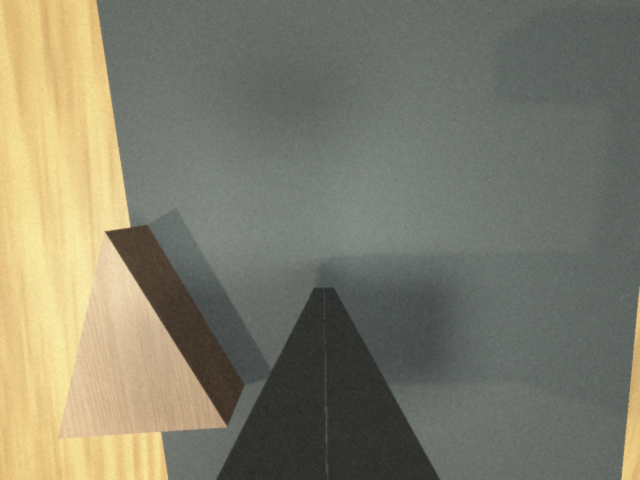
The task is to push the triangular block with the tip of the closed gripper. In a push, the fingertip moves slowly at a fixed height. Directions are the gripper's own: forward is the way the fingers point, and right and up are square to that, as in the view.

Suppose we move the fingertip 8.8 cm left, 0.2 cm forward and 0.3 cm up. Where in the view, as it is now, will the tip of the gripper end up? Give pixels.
(123, 292)

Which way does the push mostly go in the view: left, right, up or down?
left

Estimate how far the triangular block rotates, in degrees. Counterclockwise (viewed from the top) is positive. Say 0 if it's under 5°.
30

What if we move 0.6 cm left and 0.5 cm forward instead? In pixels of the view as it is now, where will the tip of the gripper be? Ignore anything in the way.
(310, 290)

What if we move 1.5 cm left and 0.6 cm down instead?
(290, 308)

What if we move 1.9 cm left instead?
(281, 298)

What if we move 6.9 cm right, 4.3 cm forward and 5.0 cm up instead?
(469, 152)

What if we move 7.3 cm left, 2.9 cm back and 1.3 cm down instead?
(134, 380)

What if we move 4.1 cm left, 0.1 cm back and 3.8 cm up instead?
(210, 224)
